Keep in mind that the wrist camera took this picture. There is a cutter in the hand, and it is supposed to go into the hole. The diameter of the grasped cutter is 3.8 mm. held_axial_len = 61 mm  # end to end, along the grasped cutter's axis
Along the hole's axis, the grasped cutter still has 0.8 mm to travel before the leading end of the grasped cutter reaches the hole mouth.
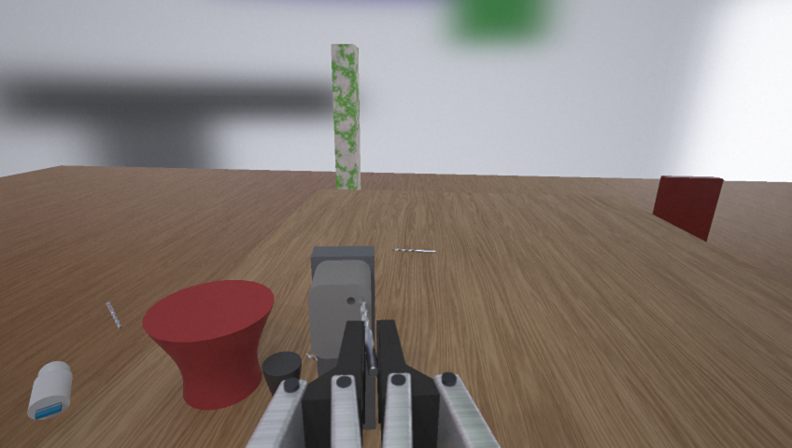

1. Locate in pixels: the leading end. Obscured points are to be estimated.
[362, 299]
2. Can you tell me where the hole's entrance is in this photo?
[350, 300]
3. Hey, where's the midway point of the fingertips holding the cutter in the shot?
[370, 344]
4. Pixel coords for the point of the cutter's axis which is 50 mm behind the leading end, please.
[370, 354]
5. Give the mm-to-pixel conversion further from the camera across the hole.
1.8
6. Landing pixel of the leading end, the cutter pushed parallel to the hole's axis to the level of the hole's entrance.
[362, 298]
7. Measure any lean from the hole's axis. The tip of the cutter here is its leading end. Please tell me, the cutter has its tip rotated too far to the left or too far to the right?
Too far to the left.
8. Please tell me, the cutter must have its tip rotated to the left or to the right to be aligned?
To the right.
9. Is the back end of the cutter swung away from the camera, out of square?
No
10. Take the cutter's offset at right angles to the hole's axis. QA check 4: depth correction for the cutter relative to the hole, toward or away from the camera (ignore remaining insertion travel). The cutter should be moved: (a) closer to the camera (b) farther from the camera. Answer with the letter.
b
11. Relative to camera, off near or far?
Near
